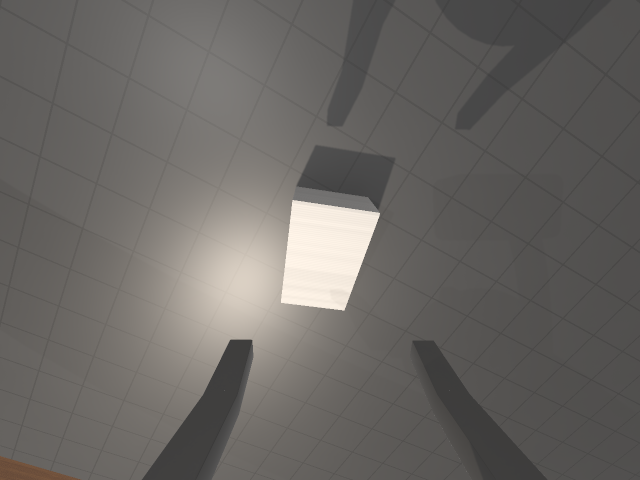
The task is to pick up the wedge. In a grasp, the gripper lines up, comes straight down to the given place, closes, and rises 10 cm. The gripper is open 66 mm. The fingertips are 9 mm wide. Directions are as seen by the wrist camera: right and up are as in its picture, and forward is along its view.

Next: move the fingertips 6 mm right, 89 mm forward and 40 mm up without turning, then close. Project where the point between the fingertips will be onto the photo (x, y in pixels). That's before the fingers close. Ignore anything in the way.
(336, 248)

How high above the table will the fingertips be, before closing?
33 mm

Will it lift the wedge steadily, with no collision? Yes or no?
No

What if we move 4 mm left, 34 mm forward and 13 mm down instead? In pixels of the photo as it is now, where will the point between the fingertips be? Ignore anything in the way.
(322, 350)

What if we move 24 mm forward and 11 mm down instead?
(330, 353)

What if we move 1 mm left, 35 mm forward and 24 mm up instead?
(328, 280)

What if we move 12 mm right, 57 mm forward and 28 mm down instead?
(349, 361)
